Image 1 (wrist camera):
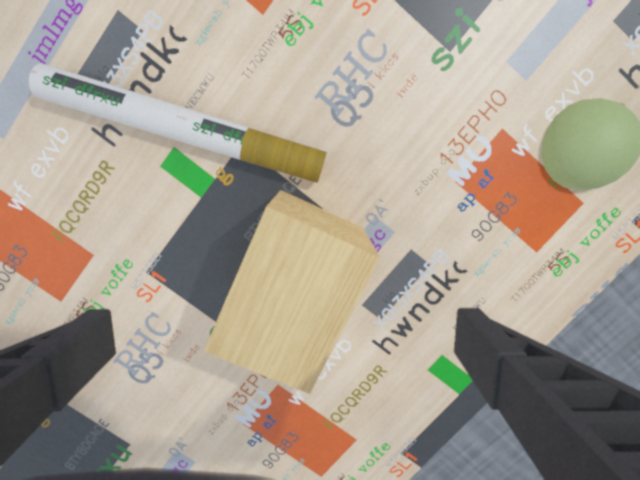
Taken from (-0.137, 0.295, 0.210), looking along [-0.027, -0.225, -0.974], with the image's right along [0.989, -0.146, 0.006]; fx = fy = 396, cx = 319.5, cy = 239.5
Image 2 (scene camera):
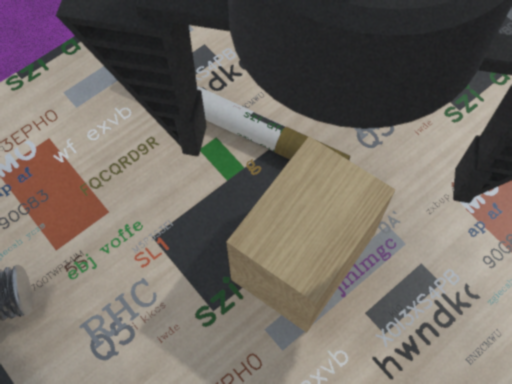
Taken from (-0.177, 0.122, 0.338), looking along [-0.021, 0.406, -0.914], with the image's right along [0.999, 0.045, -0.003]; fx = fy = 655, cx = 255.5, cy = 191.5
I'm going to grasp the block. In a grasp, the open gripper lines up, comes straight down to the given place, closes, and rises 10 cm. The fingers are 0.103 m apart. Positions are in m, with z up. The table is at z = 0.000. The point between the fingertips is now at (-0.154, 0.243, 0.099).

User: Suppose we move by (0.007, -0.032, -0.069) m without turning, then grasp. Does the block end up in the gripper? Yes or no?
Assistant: Yes

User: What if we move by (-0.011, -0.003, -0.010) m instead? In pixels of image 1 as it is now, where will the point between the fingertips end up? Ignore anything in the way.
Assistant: (255, 331)

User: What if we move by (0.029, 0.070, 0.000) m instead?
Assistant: (351, 72)

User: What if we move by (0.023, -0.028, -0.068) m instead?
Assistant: (353, 314)

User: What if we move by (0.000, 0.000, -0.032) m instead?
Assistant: (291, 293)
